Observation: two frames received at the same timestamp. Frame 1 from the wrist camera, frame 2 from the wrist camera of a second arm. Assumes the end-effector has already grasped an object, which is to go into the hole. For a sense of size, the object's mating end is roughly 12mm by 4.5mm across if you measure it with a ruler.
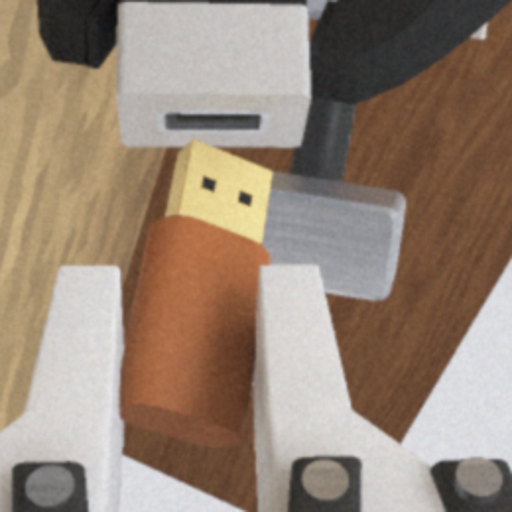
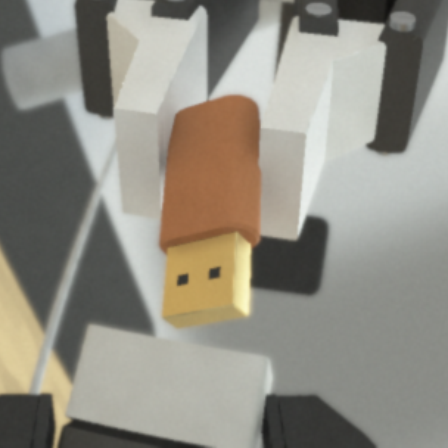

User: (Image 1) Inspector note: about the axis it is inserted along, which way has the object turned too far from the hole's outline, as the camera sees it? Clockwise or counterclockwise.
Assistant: clockwise
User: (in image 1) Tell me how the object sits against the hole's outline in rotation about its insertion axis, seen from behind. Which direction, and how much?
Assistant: Clockwise, 25 degrees
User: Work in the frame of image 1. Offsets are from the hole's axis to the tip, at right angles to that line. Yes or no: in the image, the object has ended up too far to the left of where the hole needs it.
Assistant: No
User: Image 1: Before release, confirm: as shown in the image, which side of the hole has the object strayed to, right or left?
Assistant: Right
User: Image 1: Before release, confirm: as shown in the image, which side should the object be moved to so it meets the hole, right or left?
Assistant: Left
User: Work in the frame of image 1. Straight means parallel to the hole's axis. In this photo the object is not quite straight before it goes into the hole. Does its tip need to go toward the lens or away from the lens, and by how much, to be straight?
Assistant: Toward the lens, 10°
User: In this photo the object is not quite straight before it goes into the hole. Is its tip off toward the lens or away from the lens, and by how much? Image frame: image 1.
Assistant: Away from the lens, 10°
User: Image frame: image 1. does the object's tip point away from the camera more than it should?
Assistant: yes
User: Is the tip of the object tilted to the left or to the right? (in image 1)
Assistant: The tip is tilted to the right.
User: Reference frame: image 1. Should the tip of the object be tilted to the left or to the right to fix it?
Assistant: The tip should be tilted to the left.
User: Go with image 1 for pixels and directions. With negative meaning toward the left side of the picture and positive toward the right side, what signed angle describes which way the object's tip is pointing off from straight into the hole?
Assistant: +9°
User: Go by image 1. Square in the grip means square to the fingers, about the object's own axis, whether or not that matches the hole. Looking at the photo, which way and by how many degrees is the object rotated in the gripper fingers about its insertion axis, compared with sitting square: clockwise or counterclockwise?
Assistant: clockwise, 26°
